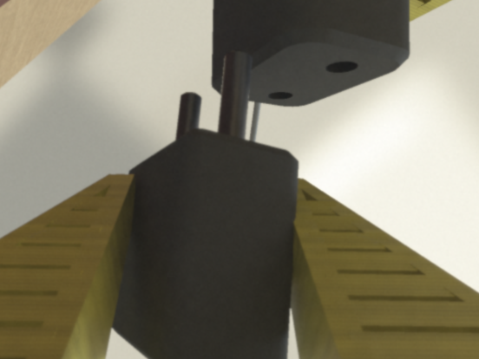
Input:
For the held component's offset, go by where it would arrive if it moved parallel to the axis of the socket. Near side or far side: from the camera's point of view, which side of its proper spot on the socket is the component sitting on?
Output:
Near side

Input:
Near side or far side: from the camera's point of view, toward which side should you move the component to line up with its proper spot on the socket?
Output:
Far side

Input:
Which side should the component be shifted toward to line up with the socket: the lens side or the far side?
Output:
the far side

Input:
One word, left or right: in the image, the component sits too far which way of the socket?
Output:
left

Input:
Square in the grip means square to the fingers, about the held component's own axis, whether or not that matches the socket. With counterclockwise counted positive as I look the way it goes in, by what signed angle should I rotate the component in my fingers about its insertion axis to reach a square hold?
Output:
25°

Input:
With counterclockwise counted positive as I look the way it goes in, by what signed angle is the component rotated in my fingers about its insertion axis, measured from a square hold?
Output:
-25°

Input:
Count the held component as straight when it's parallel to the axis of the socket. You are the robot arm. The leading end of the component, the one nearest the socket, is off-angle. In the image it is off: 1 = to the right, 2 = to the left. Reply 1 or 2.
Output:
1

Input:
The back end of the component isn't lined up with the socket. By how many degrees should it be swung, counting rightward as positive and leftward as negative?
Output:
+4°

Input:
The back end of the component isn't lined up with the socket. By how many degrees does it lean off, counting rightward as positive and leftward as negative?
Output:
-4°

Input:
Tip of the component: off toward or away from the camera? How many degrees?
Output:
Away, 8°

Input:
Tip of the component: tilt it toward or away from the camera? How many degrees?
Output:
Toward, 8°

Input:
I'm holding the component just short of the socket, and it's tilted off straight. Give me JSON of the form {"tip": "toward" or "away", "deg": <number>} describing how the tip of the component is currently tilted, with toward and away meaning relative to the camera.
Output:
{"tip": "away", "deg": 8}

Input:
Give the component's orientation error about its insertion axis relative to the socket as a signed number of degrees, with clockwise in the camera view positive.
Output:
2°

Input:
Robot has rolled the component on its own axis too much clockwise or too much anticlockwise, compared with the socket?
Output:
clockwise
